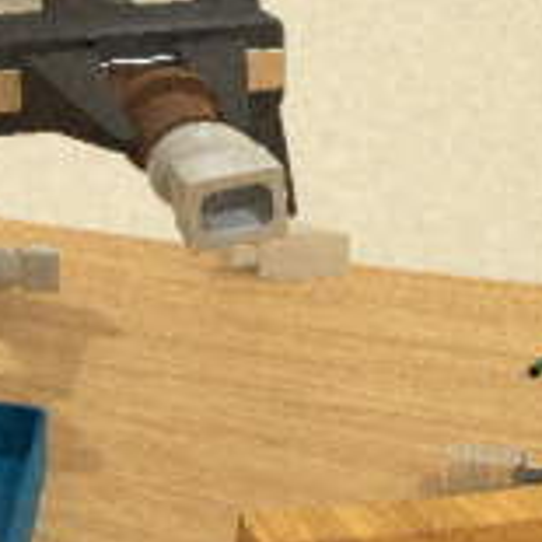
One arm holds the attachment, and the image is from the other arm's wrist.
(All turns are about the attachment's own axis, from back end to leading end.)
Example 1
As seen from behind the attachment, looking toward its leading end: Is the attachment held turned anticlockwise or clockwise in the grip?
Clockwise

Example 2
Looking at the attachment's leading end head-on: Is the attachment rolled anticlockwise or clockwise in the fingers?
Anticlockwise
